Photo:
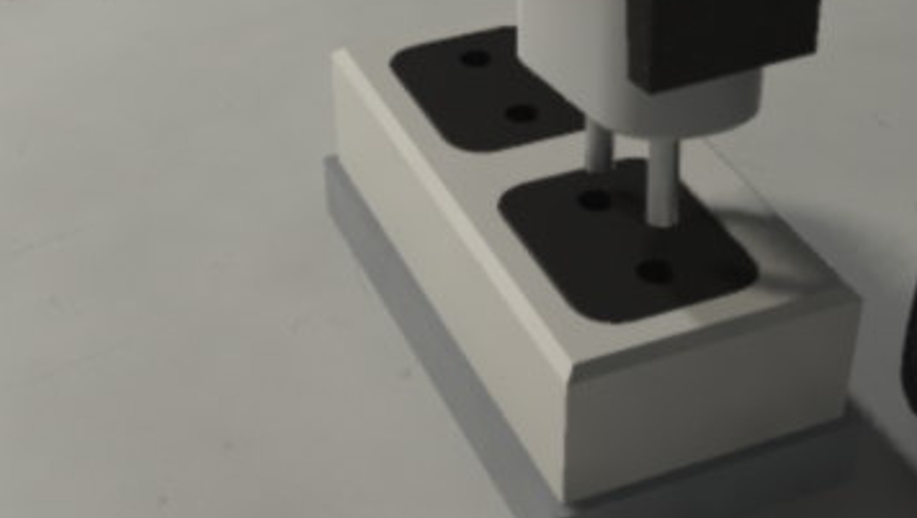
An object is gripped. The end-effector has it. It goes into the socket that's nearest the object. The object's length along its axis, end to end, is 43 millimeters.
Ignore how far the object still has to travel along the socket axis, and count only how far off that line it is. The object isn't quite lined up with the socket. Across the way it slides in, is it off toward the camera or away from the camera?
away
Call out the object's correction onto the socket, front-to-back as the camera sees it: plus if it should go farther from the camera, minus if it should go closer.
-3.8 mm
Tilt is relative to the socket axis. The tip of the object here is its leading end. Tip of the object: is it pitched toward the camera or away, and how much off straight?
Toward, 8.8°
